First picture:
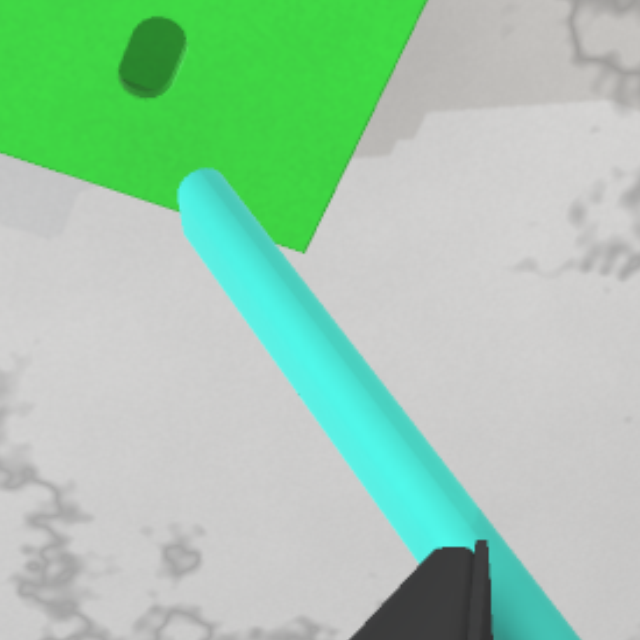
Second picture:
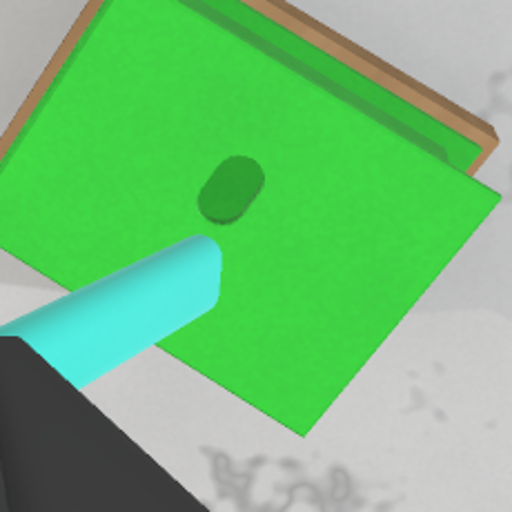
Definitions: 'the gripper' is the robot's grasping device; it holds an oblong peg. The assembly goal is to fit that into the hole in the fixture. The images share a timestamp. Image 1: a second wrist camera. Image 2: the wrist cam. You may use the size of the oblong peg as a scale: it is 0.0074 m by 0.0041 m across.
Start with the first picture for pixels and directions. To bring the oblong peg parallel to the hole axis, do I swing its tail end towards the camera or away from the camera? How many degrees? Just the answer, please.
9° towards
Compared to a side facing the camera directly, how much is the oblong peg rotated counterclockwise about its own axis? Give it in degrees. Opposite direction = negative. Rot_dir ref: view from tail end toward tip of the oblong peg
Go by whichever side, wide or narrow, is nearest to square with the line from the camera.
-23
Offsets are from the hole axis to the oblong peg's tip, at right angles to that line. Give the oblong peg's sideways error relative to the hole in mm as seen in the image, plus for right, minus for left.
+2 mm
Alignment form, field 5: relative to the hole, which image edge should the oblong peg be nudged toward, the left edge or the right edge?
Left edge
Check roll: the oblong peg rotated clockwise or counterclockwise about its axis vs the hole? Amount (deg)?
30° counterclockwise
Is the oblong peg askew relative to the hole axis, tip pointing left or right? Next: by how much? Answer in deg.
16° left
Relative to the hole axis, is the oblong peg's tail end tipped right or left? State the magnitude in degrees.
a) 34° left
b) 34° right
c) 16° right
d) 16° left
c
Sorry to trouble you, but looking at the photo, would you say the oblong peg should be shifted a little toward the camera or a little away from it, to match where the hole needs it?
toward
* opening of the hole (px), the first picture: [153, 59]
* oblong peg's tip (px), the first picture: [202, 204]
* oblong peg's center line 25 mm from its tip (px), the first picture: [338, 386]
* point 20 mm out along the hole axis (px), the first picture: [168, 149]
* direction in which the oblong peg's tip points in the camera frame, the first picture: [-0.52, -0.60, 0.61]
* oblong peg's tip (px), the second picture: [199, 273]
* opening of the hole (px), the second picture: [229, 191]
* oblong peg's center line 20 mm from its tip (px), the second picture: [118, 317]
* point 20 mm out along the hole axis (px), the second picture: [223, 255]
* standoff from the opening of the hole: 29 mm
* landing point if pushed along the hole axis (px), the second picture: [211, 178]
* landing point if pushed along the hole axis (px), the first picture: [176, 68]
